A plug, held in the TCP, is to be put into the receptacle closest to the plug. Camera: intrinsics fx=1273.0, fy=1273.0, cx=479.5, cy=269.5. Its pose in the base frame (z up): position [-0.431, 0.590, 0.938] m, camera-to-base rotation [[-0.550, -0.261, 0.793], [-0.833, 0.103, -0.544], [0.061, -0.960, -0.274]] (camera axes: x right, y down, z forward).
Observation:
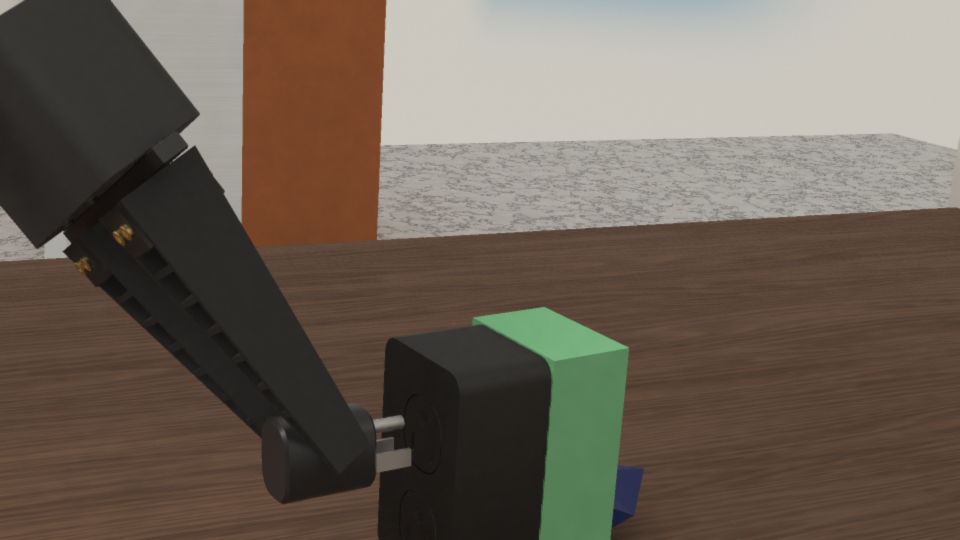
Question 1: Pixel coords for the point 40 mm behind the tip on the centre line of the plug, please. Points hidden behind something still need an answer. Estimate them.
(297, 456)
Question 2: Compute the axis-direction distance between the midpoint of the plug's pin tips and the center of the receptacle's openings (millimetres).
9.3 mm
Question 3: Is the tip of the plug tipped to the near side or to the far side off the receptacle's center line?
Near side
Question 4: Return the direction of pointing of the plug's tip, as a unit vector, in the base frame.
[-0.04, -1.00, 0.00]
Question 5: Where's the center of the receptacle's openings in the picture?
(422, 434)
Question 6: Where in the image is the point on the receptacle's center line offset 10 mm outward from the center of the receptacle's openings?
(398, 439)
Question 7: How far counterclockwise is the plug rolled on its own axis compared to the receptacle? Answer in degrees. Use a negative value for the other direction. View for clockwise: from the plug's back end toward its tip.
5
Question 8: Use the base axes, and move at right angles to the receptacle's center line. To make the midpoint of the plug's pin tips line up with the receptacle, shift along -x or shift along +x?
+x
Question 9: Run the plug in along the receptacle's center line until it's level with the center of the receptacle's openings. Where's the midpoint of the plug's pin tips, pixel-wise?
(424, 432)
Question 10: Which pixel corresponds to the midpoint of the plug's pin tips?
(402, 437)
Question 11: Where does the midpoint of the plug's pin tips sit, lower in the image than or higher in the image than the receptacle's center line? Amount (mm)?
Higher, 0.3 mm
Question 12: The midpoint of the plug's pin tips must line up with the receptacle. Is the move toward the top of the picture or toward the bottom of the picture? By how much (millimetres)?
Down, 0.3 mm
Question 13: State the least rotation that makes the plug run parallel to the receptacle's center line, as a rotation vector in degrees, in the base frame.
[0, 0, 2]
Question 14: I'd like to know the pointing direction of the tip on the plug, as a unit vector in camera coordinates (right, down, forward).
[0.85, -0.10, 0.51]
